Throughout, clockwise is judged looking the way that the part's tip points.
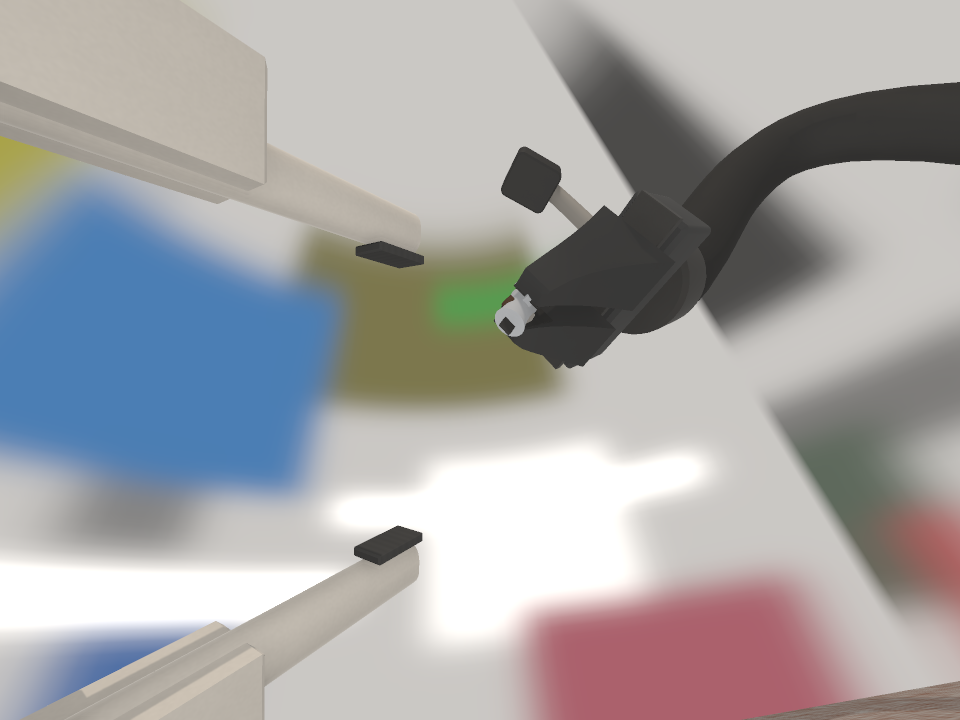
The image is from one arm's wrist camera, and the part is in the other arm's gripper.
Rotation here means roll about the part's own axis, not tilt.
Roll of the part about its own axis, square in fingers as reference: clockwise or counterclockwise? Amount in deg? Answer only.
Counterclockwise, 15°
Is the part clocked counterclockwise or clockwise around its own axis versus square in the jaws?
Counterclockwise
